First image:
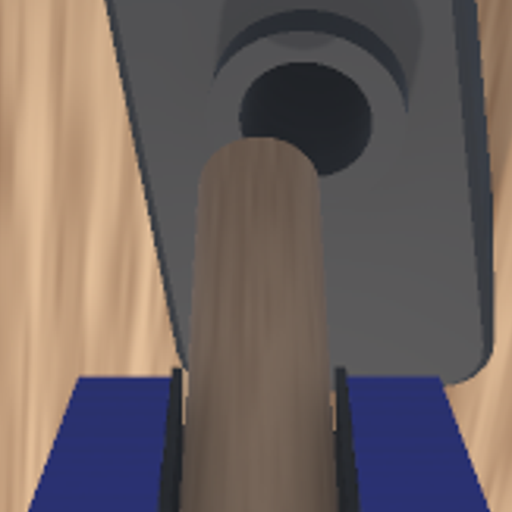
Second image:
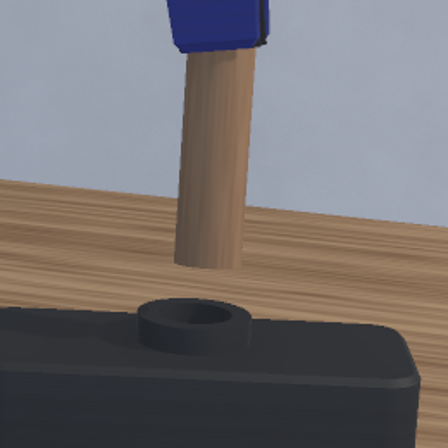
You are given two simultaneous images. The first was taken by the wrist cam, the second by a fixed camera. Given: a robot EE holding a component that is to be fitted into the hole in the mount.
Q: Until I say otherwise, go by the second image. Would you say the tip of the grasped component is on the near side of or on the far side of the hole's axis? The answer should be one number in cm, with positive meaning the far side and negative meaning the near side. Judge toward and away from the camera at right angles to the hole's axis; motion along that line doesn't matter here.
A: -0.33
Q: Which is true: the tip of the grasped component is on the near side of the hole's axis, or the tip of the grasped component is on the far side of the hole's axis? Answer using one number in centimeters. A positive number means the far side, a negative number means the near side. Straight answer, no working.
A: -0.33
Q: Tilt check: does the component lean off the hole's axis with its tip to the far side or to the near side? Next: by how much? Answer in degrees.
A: near side, 6°
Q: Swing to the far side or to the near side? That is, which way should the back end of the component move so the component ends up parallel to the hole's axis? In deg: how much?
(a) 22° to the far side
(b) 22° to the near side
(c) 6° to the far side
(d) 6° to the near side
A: d
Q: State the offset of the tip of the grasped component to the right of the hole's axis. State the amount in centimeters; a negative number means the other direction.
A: 0.15
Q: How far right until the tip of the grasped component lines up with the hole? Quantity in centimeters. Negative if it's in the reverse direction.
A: -0.15
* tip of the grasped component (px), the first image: (258, 189)
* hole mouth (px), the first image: (305, 120)
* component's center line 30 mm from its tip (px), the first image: (258, 417)
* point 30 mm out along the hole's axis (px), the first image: (269, 323)
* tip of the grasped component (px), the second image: (207, 264)
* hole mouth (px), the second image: (194, 313)
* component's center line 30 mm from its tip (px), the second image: (220, 63)
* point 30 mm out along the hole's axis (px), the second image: (205, 119)
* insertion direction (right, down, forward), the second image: [-0.08, 0.96, 0.28]
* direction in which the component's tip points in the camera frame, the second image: [-0.08, 0.98, 0.17]
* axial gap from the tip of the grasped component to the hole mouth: 0.87 cm
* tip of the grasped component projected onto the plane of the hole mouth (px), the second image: (204, 319)
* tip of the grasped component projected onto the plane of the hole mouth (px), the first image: (269, 137)
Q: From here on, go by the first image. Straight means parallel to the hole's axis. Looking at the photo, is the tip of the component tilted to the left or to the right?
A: To the left.
